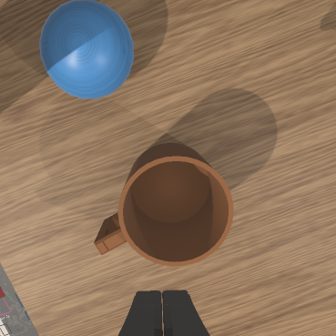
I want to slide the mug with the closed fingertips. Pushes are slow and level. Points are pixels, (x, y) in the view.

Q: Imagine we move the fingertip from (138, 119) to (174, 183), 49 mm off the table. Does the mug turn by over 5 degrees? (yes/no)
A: yes
